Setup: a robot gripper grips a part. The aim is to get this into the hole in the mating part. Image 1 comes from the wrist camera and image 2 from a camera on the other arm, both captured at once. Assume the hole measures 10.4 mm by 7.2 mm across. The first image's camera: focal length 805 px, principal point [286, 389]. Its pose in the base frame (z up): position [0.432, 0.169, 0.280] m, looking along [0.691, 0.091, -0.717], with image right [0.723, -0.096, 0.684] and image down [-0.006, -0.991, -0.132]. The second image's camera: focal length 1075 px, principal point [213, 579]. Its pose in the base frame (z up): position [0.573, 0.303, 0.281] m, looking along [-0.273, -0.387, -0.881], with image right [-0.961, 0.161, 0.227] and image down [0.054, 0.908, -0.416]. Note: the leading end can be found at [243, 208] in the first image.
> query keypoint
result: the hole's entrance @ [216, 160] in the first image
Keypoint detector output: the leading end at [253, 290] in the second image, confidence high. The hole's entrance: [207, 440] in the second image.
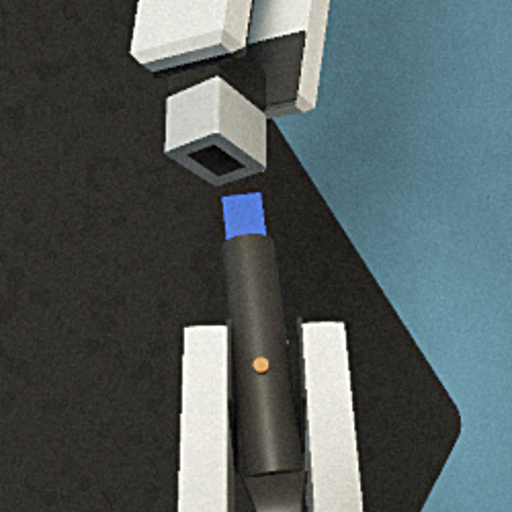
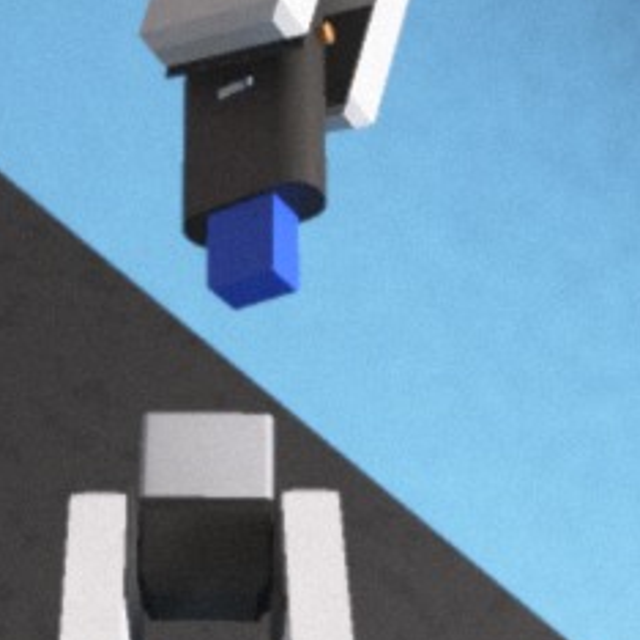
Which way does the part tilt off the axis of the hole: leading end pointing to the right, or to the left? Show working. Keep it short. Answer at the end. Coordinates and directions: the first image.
Leading end at [243, 208]
50 mm back along its center line: [275, 477]
If it were straight, that would be at [240, 483]
The difference has a component of 33.7 px to the right
At about 6.06 px/mm, that's 33.7 / 6.06 = 5.6 mm
Its rear end leans asin(5.6 / 50) = 6° that way, so its leading end points to the left
So: left
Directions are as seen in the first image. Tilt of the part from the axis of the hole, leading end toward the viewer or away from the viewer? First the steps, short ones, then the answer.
If it were straight, the part would be seen about 64° from end-on
It's seen about 59° from end-on
Its rear end leans 64 - 59 = 5° toward the viewer, so its leading end points away from the viewer
So: away
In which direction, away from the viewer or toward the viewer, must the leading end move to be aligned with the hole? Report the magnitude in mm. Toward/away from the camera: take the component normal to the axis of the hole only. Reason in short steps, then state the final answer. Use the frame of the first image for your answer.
The first image: leading end at [243, 208], hole at [216, 160]
The second image: leading end at [253, 290], hole at [207, 440]
Let g be the gap along the axis, d the offset away from the first image's camera, and s the offset to the right in the first image
s ≈ 5.2 mm
In the first image it looks 8.2 mm out along the axis: 0.87 g + 0.49 d - 0.01 s = 8.2
In the second image it looks 19.4 mm out along the axis: 0.86 g - 0.31 d + 0.39 s = 19.4
Solving: g = 16.0 mm, d = -11.6 mm
So: 11.6 mm away
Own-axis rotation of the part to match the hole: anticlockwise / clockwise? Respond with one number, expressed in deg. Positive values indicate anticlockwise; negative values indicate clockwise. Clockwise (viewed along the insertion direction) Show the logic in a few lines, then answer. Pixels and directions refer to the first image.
Across its leading end, its midline runs from [225, 210] to [261, 206]
Matched to the hole, that would run from [229, 215] to [257, 201]
So it's rolled about 32° clockwise
So: 32
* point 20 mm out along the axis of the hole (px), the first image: [214, 254]
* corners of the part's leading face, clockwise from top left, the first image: [223, 196], [259, 192], [262, 219], [228, 224]
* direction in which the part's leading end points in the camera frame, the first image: [-0.12, -0.94, 0.31]
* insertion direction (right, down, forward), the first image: [0.00, -0.97, 0.24]
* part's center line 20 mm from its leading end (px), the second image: [252, 157]
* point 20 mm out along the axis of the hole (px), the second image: [209, 316]
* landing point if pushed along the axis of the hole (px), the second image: [253, 395]
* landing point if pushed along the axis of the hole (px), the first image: [244, 130]
